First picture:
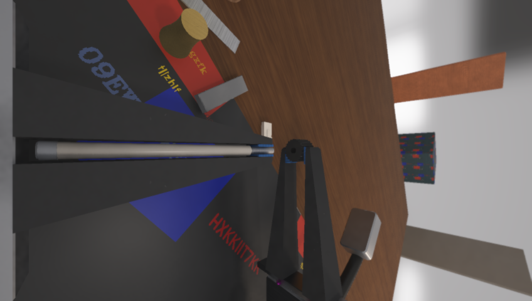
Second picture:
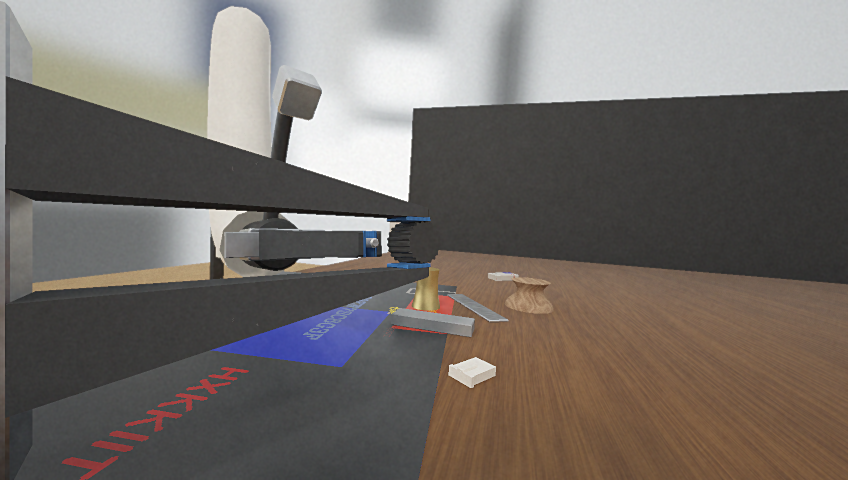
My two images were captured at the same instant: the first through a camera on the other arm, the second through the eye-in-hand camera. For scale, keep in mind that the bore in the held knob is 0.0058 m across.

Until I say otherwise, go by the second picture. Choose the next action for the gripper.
It's lined up and straight, so push it straight on.
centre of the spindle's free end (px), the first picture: [272, 150]
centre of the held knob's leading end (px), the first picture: [293, 150]
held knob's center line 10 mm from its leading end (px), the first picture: [300, 150]
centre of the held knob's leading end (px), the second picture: [403, 242]
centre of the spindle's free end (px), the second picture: [375, 242]
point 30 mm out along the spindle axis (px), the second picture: [409, 242]
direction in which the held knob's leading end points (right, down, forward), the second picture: [-0.67, 0.01, 0.74]
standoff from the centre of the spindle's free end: 24.7 mm
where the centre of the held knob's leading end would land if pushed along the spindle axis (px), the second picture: [375, 242]
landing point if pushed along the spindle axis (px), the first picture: [272, 150]
